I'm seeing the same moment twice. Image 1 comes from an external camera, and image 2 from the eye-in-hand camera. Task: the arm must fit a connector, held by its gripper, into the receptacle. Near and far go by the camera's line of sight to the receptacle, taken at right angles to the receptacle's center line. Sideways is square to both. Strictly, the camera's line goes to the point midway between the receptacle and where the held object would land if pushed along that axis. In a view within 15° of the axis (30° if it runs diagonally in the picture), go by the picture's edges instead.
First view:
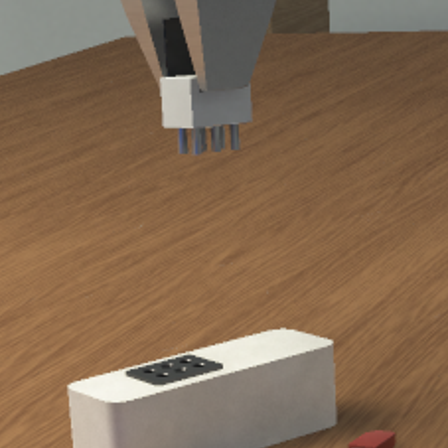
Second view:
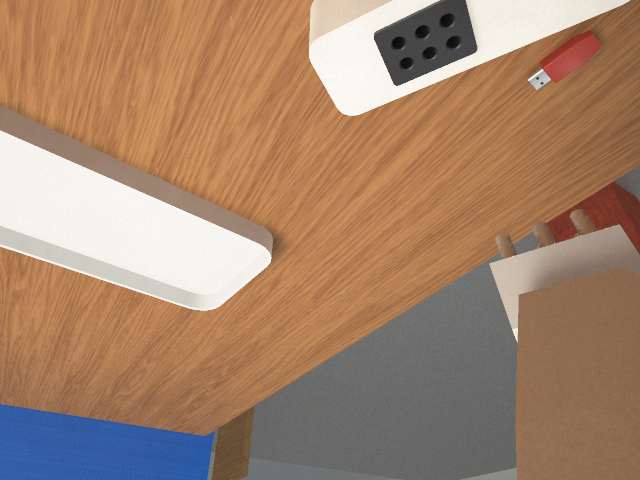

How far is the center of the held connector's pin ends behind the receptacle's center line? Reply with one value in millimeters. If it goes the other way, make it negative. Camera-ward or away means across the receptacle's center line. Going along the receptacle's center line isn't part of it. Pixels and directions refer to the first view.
-2.9

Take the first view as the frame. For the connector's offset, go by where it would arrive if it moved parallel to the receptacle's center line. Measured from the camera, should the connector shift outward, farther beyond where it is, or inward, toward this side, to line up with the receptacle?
Outward

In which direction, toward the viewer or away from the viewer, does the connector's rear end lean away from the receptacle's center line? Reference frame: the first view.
away

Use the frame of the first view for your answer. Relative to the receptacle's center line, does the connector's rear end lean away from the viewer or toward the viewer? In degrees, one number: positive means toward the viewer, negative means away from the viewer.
-5.0

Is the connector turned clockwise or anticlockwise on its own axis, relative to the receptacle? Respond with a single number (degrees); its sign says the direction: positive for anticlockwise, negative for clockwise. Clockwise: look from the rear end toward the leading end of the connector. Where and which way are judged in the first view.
0.0

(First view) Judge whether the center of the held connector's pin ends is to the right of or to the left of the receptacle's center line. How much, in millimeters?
right, 17.4 mm

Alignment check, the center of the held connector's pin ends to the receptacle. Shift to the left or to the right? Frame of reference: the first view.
left

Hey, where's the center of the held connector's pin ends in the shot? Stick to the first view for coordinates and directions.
(209, 151)

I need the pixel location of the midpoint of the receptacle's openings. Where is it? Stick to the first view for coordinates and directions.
(174, 367)

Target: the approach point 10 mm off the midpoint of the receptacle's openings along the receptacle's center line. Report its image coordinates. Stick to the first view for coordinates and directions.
(172, 340)

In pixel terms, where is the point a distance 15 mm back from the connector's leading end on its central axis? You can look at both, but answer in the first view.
(206, 106)

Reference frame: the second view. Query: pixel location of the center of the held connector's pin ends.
(541, 237)

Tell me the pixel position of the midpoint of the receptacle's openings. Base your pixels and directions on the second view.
(426, 43)

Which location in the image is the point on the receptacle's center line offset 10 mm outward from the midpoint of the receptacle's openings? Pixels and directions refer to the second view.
(430, 60)

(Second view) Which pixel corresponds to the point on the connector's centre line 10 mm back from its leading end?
(557, 271)

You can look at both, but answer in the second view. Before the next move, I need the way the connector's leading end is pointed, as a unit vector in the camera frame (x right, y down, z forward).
[-0.01, -0.73, 0.68]

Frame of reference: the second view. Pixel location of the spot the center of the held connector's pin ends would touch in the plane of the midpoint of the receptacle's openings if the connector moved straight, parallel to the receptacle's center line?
(473, 59)

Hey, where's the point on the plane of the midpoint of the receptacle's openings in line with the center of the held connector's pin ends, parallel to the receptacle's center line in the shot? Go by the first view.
(223, 366)
